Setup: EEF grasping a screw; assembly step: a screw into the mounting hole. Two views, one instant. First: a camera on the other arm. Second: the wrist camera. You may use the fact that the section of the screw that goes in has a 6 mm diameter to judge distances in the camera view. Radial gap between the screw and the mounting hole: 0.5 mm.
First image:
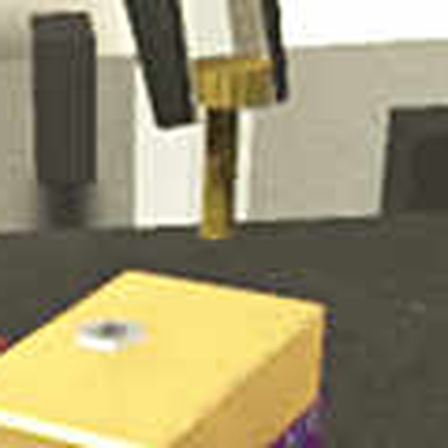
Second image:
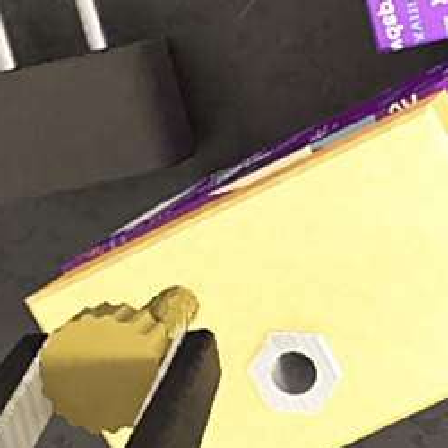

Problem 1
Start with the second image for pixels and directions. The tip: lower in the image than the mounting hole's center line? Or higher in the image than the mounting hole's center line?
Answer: higher
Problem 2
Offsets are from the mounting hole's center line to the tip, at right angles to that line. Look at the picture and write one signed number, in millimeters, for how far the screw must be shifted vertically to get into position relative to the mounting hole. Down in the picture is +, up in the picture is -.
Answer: +16.2 mm
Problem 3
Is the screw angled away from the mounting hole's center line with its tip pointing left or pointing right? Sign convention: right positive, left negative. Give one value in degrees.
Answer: 1
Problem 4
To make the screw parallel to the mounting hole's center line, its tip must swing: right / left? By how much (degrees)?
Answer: 1° left
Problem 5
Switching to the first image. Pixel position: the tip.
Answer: [217, 233]
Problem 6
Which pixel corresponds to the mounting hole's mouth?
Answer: [111, 330]
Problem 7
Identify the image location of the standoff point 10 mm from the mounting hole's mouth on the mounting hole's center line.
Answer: [111, 278]
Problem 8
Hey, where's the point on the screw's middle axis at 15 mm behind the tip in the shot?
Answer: [221, 144]
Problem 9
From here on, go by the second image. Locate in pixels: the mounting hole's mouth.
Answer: [294, 373]
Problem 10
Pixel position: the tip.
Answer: [178, 305]
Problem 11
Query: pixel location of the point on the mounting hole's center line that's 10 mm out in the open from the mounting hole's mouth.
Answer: [278, 395]
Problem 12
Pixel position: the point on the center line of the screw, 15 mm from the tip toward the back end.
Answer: [139, 340]
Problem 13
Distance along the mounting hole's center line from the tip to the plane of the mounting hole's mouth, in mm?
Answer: 20.5 mm
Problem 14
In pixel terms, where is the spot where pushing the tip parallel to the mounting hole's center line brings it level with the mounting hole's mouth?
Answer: [221, 268]
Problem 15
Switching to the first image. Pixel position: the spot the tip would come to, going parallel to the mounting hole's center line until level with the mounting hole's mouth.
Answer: [213, 346]
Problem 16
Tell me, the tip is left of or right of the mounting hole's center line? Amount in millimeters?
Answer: 17.7 mm right
